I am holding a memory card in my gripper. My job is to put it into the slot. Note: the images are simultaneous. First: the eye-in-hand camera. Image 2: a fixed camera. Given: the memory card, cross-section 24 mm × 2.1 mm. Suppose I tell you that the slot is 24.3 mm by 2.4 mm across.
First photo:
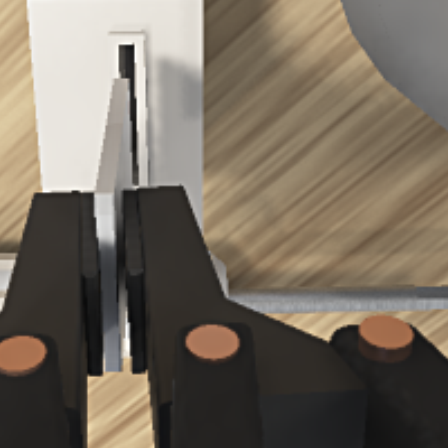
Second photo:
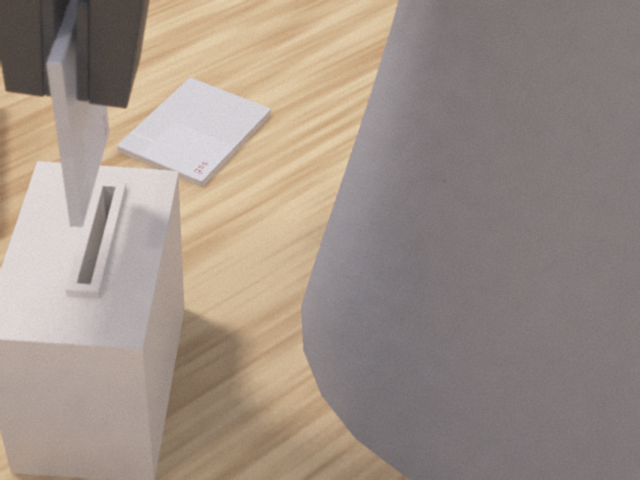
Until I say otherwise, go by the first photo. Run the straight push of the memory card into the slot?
Yes. It's lined up and straight, so slide it straight in.
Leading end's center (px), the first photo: (124,154)
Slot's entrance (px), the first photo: (128,117)
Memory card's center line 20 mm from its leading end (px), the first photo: (115,229)
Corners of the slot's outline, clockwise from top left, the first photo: (118,44), (134,44), (138,185), (123,185)
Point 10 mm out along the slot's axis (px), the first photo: (125,146)
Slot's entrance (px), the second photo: (96,232)
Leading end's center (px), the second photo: (90,177)
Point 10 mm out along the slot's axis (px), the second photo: (91,190)
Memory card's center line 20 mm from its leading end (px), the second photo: (79,80)
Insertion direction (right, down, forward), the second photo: [-0.05, 0.71, 0.70]
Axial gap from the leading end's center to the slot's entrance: 12.7 mm
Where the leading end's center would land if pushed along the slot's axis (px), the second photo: (97,232)
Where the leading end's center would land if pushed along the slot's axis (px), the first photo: (128,116)
